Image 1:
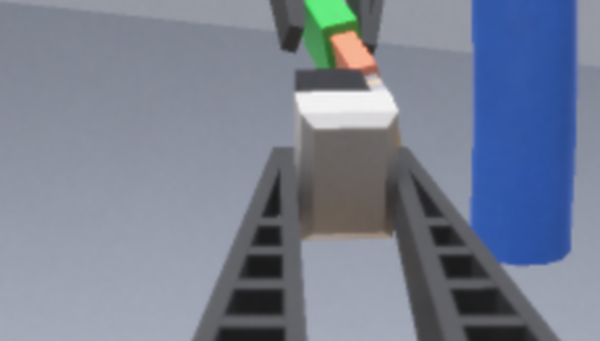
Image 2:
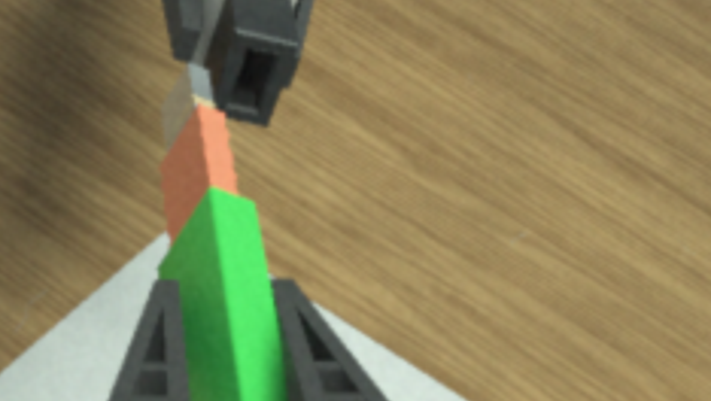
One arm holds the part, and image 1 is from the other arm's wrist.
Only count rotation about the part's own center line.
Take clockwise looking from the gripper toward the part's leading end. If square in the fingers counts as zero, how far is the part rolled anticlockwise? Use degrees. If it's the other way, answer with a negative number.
-27

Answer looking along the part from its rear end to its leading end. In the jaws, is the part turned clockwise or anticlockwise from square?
Clockwise

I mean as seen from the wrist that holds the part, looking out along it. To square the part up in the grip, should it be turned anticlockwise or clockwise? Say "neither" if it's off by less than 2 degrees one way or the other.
Anticlockwise

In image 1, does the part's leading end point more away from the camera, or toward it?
Toward

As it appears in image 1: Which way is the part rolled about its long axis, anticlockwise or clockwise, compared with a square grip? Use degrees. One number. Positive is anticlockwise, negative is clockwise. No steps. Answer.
27
